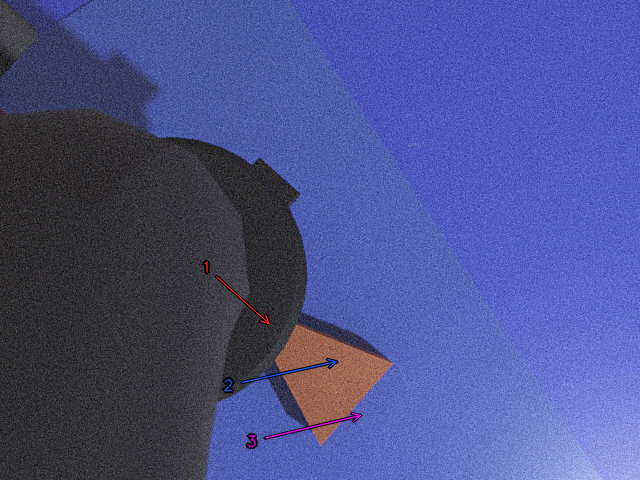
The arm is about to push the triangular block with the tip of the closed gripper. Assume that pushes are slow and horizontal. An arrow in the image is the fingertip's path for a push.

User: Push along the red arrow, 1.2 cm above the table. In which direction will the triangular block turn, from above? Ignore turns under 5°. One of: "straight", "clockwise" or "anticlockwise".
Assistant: straight

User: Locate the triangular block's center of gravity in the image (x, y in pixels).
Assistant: (319, 368)
